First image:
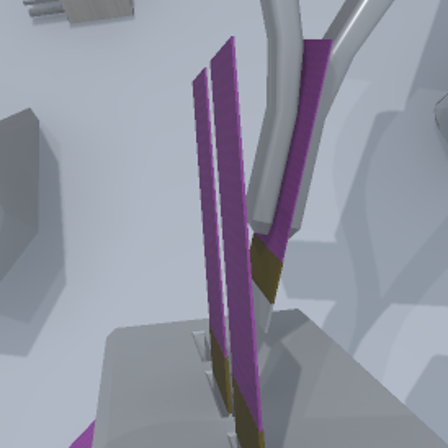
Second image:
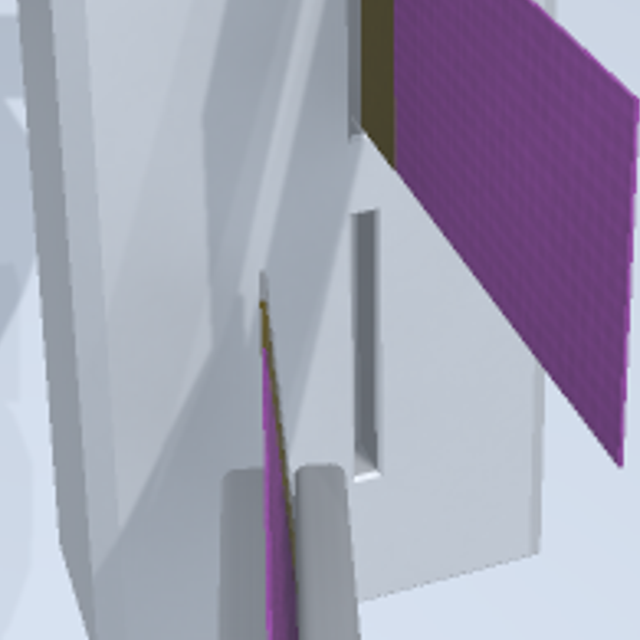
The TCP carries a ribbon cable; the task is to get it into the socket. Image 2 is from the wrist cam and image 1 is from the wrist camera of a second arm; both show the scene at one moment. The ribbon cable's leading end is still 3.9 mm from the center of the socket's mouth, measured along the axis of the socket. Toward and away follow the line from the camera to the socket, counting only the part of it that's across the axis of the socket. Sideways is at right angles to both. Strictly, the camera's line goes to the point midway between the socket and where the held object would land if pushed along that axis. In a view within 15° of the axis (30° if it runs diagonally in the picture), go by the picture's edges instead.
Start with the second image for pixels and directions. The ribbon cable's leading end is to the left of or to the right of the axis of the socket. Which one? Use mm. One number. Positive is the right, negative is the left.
-7
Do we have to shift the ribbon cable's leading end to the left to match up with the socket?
No
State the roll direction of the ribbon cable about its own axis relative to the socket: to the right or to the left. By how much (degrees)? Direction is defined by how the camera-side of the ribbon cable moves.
Left, 4 degrees
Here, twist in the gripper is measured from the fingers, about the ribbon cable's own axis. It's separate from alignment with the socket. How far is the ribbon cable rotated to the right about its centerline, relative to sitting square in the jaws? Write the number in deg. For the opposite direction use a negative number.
-4
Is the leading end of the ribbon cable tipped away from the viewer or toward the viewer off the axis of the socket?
Away
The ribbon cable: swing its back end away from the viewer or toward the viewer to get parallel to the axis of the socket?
Away
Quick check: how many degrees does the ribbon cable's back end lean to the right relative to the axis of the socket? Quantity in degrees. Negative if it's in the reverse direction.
-12
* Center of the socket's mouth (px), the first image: (203, 345)
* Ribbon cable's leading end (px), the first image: (252, 312)
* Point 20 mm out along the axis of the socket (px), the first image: (193, 207)
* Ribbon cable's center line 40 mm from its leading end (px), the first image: (312, 46)
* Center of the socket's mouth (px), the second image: (366, 349)
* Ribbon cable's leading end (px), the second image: (279, 408)
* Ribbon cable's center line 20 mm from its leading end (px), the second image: (285, 598)
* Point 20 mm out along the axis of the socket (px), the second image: (479, 533)
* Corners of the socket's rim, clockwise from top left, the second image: (353, 217), (376, 212), (378, 473), (356, 478)
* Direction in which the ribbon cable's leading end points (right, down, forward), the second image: [-0.08, -0.24, 0.97]
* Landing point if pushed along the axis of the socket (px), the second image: (262, 375)
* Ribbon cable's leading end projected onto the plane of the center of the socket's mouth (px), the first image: (254, 339)
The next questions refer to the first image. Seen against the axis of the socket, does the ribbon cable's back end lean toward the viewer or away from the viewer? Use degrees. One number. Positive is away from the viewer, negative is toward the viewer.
-5
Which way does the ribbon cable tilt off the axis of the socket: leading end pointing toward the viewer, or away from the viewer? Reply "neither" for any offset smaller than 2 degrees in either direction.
Away
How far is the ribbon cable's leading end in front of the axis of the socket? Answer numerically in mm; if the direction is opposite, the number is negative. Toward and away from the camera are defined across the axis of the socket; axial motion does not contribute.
-1
